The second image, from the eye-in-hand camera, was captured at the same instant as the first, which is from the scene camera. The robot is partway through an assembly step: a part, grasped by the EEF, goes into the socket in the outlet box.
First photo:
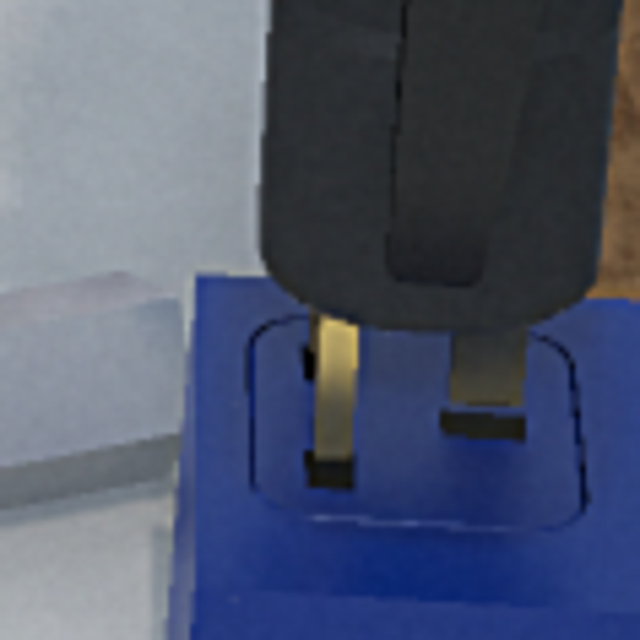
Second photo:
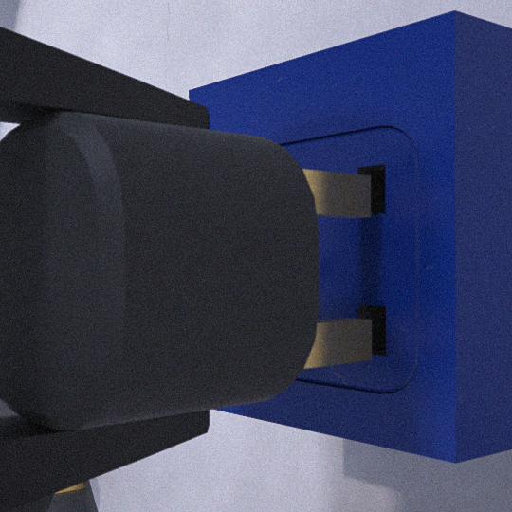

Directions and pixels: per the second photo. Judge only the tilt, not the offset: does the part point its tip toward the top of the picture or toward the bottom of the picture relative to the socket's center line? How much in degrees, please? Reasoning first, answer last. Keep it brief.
Tip at (315, 268)
50 mm back along its center line: (52, 270)
If it were straight, that would be at (47, 268)
The difference has a component of 1.9 px toward the bottom of the picture
At about 7.81 px/mm, that's 1.9 / 7.81 = 0.2 mm
Its back end leans asin(0.2 / 50) = 0° that way
Answer: 0°

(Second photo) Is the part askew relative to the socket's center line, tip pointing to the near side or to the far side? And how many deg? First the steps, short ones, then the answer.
Tip at (315, 268)
50 mm back along its center line: (52, 270)
If it were straight, that would be at (47, 268)
The difference has a component of 5.5 px to the near side
At about 3.75 px/mm, that's 5.5 / 3.75 = 1.5 mm
Its back end leans asin(1.5 / 50) = 2° that way, so its tip points to the far side
Answer: 2° to the far side

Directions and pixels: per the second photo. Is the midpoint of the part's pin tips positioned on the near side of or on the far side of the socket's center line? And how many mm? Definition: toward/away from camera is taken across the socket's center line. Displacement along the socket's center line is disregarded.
0.0 mm

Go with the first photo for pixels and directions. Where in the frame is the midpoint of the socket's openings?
(414, 421)

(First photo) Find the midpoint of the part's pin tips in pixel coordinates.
(416, 396)

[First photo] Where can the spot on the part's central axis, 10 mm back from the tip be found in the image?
(421, 317)

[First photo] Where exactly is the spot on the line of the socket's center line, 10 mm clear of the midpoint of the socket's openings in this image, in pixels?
(423, 343)

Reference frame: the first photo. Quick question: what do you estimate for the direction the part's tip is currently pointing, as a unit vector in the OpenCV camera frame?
[-0.03, 0.85, 0.53]

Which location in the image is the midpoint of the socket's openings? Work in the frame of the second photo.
(325, 260)

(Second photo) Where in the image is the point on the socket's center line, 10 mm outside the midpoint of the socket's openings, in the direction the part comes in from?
(282, 260)

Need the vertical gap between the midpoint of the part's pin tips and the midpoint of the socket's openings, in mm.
2.5

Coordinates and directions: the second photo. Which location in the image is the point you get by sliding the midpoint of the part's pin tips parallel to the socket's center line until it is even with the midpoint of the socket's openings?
(325, 268)

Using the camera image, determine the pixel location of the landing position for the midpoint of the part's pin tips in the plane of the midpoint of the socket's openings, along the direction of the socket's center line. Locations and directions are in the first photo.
(414, 415)
